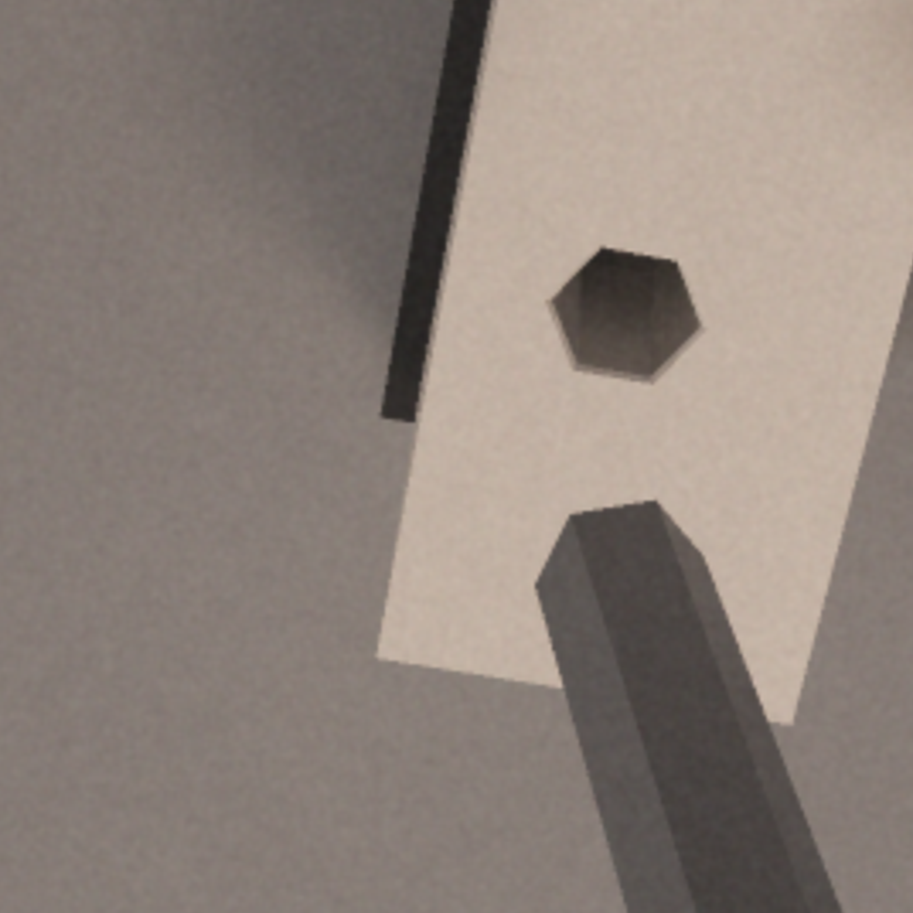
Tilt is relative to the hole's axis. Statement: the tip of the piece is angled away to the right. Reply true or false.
false
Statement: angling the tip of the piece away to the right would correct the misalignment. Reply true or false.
true
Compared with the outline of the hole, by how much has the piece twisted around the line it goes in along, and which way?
Anticlockwise, 16°.
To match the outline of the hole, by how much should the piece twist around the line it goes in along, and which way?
Clockwise, 16°.
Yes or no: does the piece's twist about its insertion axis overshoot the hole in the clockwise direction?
No
